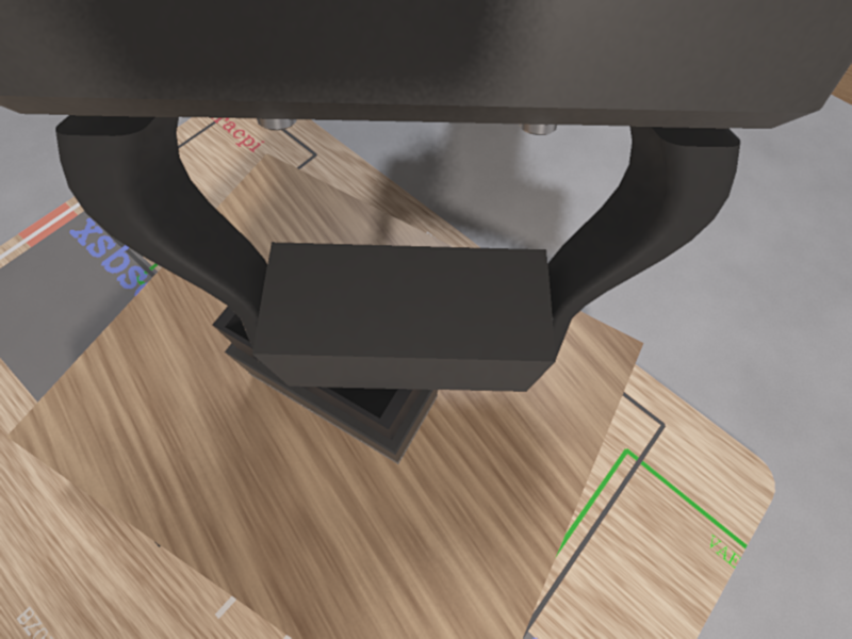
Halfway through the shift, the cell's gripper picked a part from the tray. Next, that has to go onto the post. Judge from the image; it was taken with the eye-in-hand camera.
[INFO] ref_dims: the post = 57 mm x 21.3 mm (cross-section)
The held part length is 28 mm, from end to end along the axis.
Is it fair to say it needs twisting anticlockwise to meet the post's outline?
No

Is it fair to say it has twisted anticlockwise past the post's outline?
Yes

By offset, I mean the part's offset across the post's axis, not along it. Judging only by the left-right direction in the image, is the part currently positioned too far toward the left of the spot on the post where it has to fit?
No

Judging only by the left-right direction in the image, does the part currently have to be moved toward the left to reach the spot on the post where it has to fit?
Yes

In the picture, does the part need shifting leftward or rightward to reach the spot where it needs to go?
It needs shifting leftward.

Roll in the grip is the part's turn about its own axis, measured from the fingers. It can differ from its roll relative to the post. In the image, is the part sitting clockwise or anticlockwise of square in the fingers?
clockwise
